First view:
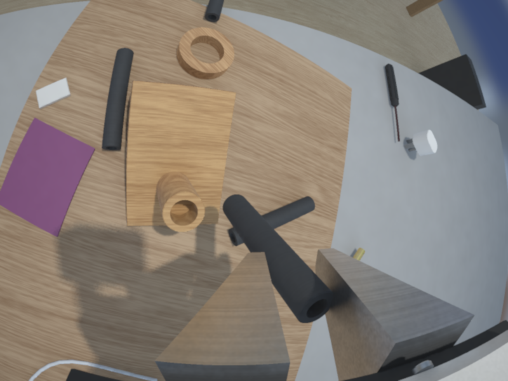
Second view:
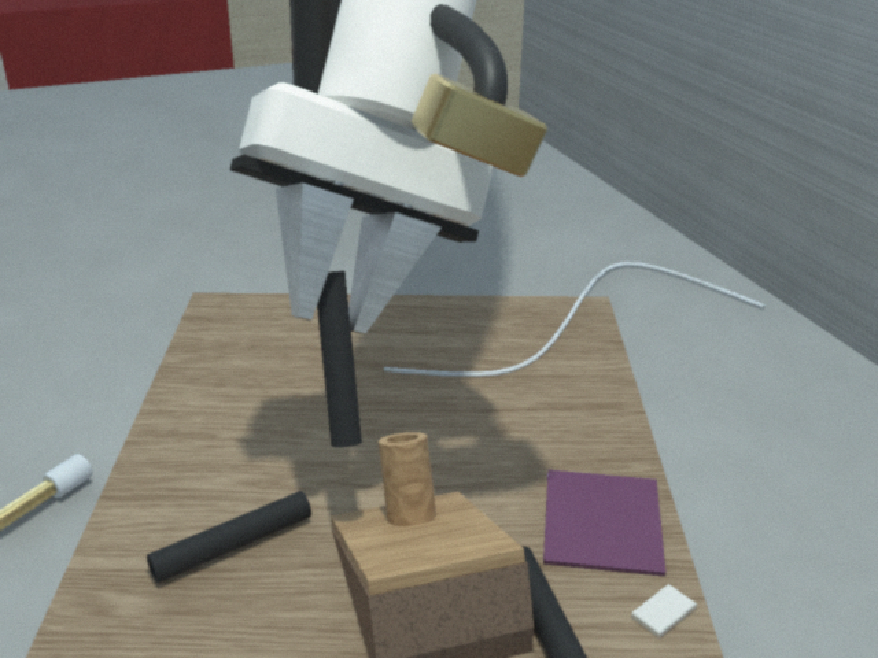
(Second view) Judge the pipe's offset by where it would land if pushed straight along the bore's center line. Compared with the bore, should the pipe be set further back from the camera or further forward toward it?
Further back
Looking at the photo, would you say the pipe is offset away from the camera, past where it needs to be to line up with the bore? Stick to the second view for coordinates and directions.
No
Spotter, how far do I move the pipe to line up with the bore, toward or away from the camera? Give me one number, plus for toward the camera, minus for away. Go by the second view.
-9.8 mm
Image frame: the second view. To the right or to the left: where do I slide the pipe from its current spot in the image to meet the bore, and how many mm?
To the right, 26.3 mm
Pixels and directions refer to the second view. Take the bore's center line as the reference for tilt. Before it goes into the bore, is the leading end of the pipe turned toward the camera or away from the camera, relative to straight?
toward
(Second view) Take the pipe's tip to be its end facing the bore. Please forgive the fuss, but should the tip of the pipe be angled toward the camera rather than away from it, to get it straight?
No
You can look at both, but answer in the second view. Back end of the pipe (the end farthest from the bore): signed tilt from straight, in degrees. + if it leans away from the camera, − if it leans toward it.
1.5°
